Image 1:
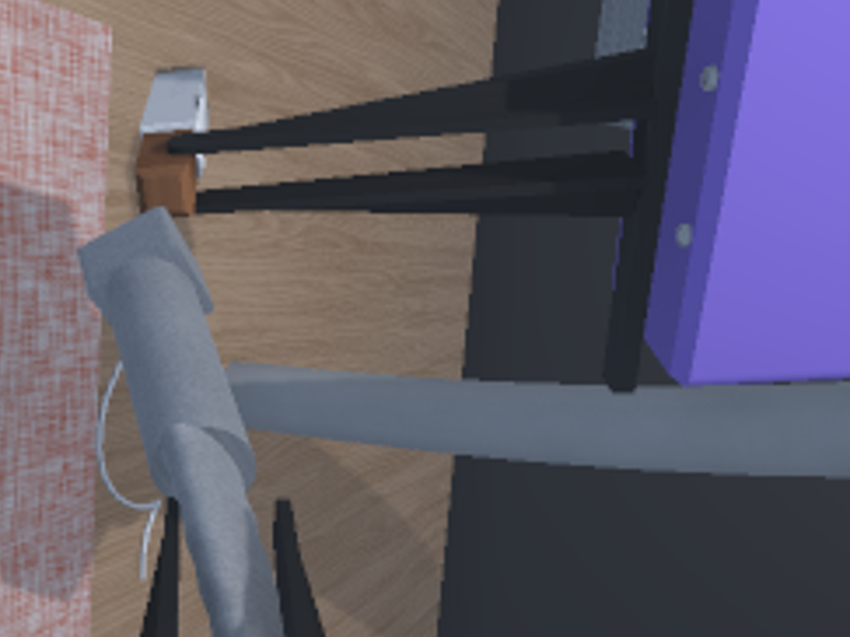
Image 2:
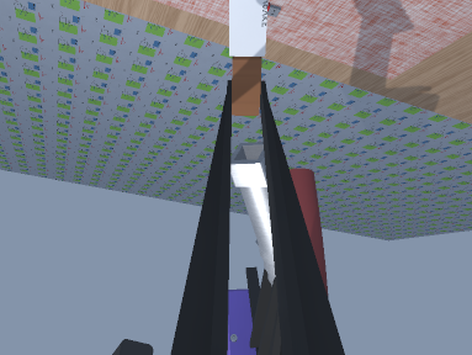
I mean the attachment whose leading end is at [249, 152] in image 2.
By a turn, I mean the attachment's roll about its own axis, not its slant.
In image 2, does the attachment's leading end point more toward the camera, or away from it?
toward
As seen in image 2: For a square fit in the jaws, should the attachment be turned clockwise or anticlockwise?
anticlockwise
